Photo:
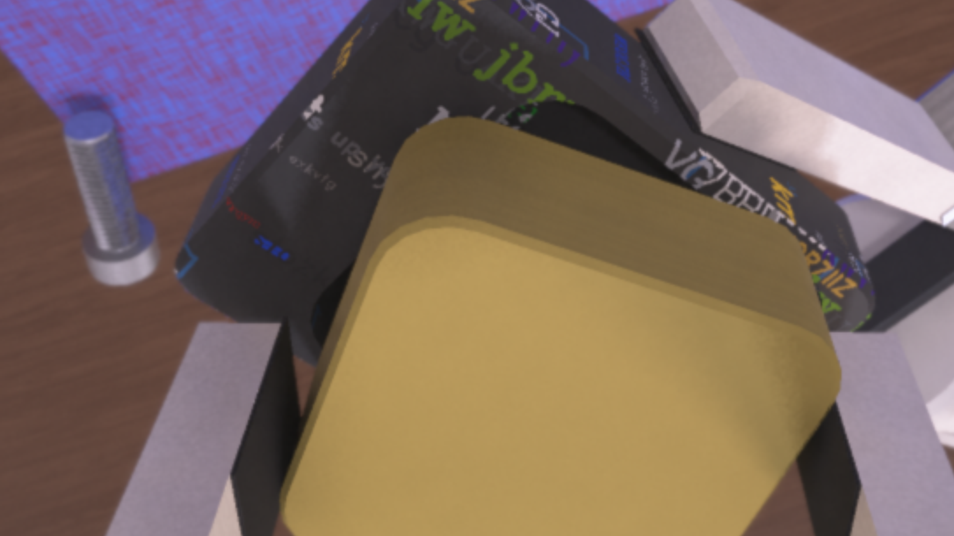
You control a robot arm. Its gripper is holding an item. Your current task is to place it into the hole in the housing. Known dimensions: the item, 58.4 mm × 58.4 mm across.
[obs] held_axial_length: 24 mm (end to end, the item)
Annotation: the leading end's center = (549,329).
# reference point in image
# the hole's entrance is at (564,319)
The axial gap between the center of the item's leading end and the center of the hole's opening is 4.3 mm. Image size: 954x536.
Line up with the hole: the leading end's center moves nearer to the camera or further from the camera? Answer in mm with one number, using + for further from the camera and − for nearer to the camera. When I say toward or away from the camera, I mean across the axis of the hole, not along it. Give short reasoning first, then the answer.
Leading end at (549,329), hole at (564,319)
Gap along the axis ≈ 4.3 mm
Pushed straight in, it lands at (550,308)
Its miss has a component of 10.4 px nearer to the camera
Scale that way ≈ 5.11 px/mm
Offset = 10.4 / 5.11 = 2.0 mm
Answer: +2.0
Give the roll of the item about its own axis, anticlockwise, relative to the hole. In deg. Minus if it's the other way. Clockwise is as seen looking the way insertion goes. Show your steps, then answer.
Across its leading end, its midline runs from (359,269) to (727,385)
Matched to the hole, that would run from (391,219) to (690,426)
So it's rolled about 20° anticlockwise
Answer: +20
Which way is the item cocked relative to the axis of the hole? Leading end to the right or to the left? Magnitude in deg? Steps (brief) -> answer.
Leading end at (549,329)
20 mm back along its center line: (548,429)
If it were straight, that would be at (547,436)
The difference has a component of 1.0 px to the right
At about 7.83 px/mm, that's 1.0 / 7.83 = 0.1 mm
Its back end leans asin(0.1 / 20) = 0° that way
Answer: 0°
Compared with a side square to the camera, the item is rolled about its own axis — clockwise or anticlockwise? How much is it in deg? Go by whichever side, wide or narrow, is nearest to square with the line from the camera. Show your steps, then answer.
Across its leading end, its midline runs from (359,269) to (727,385)
Square to the camera, that would run from (352,326) to (747,331)
So it's rolled about 21° clockwise
Answer: 21° clockwise
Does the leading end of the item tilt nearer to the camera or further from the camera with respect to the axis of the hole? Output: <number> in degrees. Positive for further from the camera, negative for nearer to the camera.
+3
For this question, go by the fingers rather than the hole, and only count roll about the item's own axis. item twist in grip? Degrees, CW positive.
+21°
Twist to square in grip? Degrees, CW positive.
-21°
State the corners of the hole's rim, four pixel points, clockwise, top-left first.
(283,330), (544,71), (851,308), (578,504)
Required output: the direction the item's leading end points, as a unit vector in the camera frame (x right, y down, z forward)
[0.01, -0.51, 0.86]
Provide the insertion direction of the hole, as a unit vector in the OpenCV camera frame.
[0.02, -0.56, 0.83]
